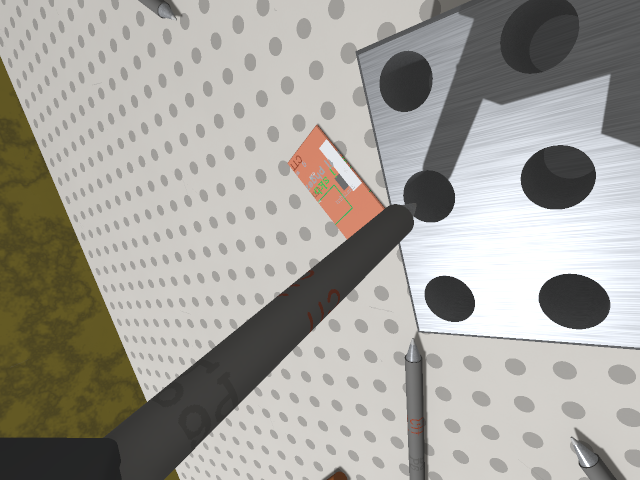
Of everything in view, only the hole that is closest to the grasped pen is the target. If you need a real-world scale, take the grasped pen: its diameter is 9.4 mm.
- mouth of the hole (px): (428, 196)
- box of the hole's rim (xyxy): [403, 170, 455, 222]
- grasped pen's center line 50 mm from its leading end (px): (320, 290)
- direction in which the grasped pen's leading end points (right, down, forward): [0.57, -0.42, 0.71]
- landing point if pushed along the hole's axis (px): (428, 196)
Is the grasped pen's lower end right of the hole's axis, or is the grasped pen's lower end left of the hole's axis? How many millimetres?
0 mm
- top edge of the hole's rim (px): (431, 170)
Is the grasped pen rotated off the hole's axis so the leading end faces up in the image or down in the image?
up
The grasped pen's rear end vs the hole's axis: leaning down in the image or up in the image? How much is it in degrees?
down, 6.5°
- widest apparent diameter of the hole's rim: 54 px
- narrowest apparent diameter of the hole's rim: 50 px
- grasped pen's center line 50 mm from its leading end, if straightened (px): (317, 265)
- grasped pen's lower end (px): (415, 204)
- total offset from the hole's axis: 0 mm
